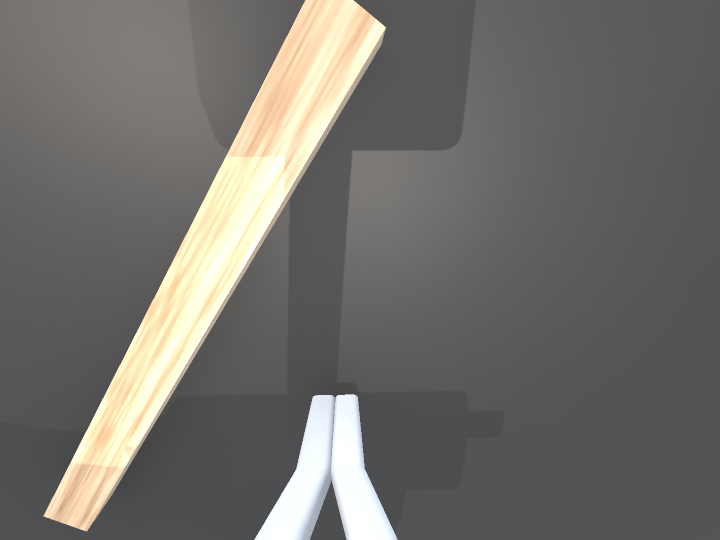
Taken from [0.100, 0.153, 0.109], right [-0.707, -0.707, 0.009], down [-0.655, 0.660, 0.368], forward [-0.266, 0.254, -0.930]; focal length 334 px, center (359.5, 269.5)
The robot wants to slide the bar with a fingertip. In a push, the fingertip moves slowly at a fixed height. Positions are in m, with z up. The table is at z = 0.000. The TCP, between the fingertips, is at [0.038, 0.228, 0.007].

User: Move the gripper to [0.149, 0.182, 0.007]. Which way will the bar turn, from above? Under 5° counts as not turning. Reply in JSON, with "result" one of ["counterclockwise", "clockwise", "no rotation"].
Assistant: {"result": "counterclockwise"}

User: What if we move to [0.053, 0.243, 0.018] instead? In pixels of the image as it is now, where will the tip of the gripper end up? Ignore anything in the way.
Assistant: [273, 426]

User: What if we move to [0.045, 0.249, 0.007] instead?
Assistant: [286, 423]
